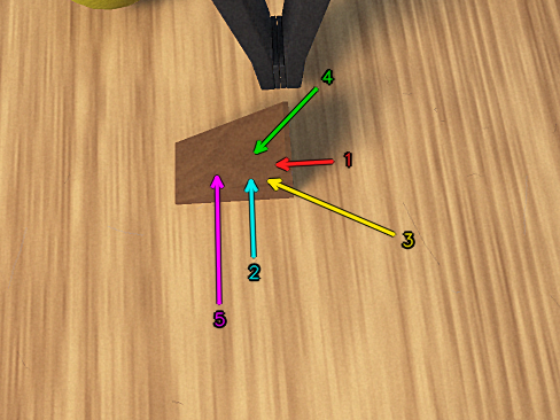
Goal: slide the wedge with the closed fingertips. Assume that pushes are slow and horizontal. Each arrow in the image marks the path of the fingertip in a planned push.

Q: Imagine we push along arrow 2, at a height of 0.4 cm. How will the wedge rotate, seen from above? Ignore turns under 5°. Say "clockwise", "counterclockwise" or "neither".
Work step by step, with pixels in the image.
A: The push goes from (253, 256) to (251, 181).
In the image, it goes mostly up.
The center of mass is at (247, 160). Projected to the push's height, it's at (249, 167).
The push's line passes through the center of mass.
Pushing up, through the center of mass, slides it with almost no turn.
Answer: neither
